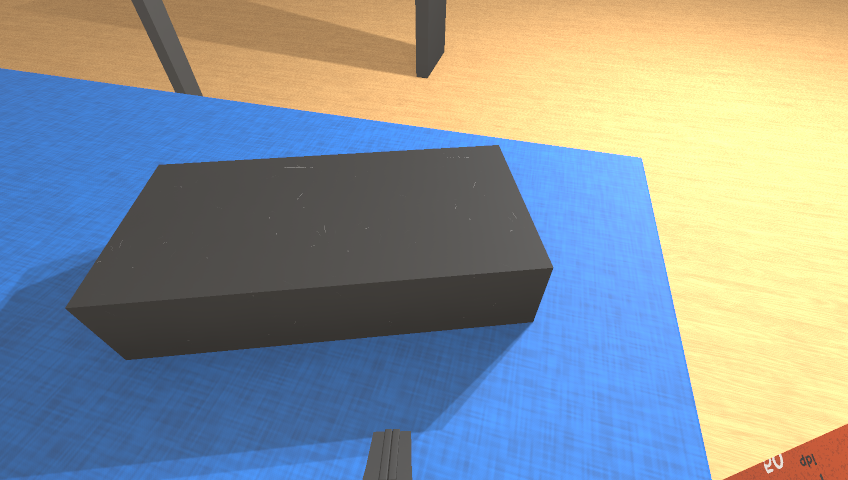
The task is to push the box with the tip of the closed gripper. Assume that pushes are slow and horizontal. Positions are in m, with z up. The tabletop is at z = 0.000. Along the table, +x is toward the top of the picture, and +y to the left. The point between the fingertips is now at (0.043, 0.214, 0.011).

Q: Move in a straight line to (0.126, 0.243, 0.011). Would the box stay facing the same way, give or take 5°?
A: Yes

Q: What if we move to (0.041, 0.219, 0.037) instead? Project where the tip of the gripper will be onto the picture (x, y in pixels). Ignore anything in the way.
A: (373, 424)

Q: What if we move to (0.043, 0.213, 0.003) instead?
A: (399, 452)
